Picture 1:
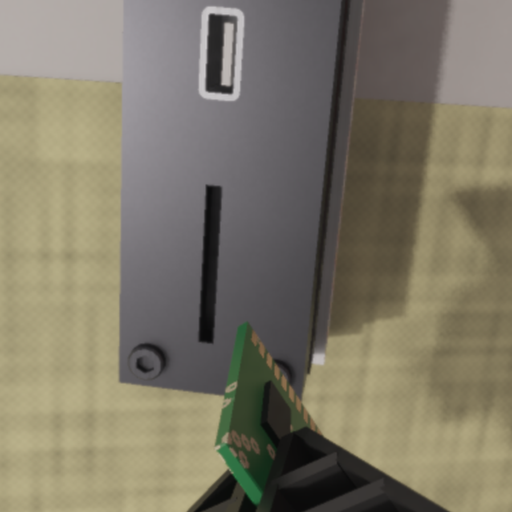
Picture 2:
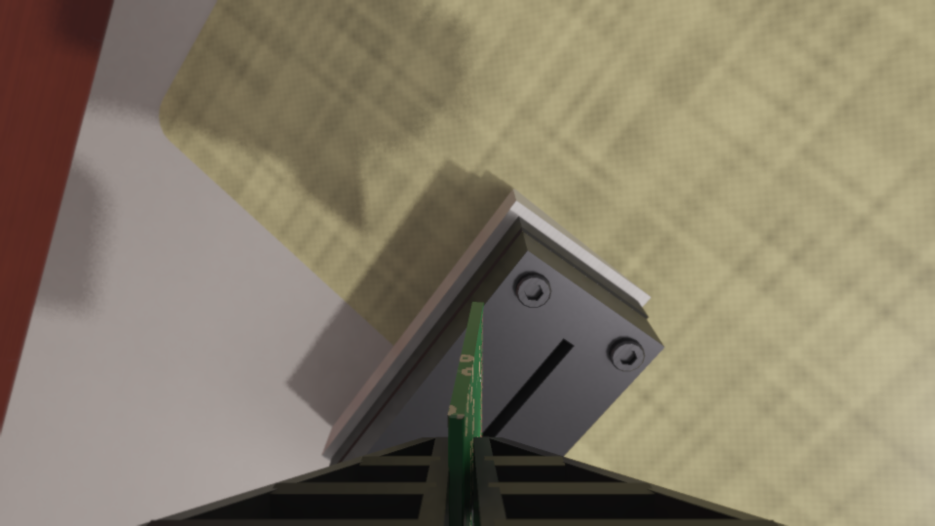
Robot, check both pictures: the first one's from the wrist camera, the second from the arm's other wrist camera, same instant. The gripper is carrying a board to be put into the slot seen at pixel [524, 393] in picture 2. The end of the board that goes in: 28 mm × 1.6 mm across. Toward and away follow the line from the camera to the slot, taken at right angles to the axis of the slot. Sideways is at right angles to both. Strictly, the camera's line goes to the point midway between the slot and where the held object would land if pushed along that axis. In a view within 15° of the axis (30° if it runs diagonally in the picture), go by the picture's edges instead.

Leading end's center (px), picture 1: (293, 399)
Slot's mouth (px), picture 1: (209, 267)
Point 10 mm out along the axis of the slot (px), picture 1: (197, 286)
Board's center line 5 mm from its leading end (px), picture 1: (293, 416)
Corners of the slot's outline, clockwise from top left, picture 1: (205, 184), (222, 186), (213, 344), (198, 342)
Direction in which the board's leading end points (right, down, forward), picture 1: [0.02, -0.35, 0.93]
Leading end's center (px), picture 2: (477, 388)
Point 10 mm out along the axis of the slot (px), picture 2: (528, 421)
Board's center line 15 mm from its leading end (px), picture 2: (469, 443)
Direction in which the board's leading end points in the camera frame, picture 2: [0.09, -0.26, 0.96]
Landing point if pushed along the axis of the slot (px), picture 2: (476, 313)
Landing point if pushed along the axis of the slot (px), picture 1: (310, 325)
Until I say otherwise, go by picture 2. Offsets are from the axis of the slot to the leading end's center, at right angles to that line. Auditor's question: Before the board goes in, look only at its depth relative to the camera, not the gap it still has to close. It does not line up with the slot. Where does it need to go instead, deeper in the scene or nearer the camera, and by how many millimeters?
Deeper in the scene, 19 mm
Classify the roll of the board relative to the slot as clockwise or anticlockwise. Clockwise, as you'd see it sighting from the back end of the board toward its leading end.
Anticlockwise
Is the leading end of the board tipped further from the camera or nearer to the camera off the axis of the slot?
Further
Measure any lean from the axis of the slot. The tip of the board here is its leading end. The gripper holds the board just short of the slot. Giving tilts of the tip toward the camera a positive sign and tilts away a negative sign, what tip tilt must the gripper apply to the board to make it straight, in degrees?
+4°
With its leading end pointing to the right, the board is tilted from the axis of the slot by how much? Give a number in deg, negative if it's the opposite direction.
4
